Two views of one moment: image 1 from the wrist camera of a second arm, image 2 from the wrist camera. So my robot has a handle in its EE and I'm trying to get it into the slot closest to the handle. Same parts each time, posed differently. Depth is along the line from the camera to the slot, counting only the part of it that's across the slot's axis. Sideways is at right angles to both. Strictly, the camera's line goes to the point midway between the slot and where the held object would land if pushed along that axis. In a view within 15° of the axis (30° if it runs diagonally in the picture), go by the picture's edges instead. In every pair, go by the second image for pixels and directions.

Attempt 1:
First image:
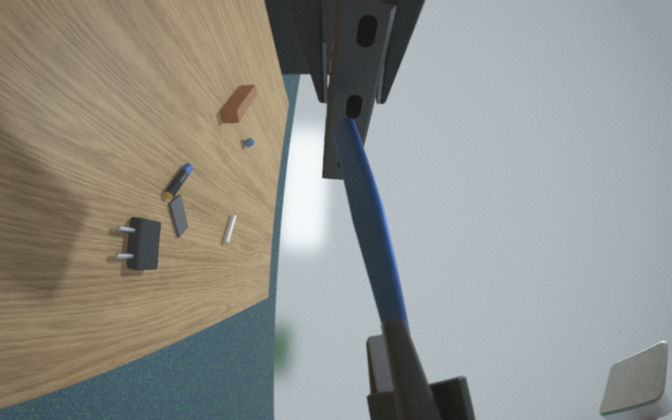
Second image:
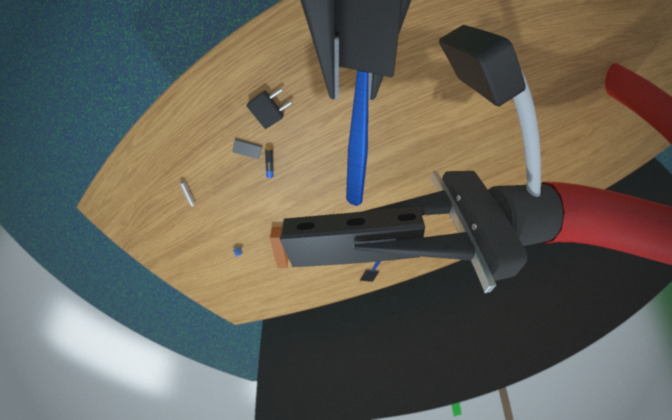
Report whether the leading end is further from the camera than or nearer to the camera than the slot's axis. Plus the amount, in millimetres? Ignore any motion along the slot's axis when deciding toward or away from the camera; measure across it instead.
5.6 mm further
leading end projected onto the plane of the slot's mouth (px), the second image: (355, 216)

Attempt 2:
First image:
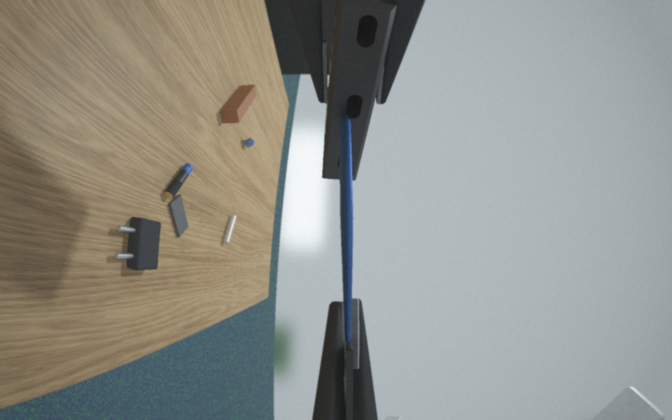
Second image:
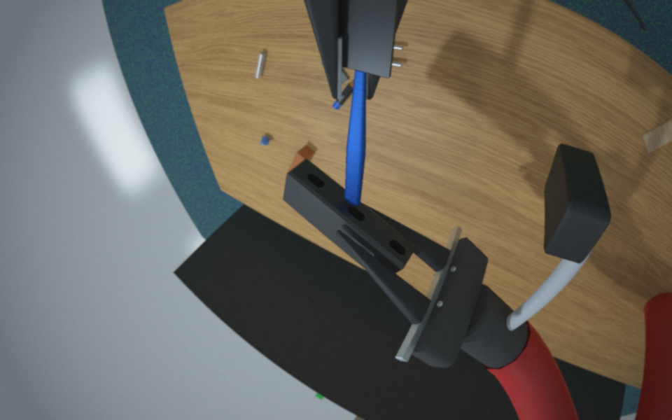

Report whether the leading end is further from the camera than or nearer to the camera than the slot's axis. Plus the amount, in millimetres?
4.6 mm further

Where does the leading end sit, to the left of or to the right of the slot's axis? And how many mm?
6.4 mm left
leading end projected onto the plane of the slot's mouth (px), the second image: (351, 204)
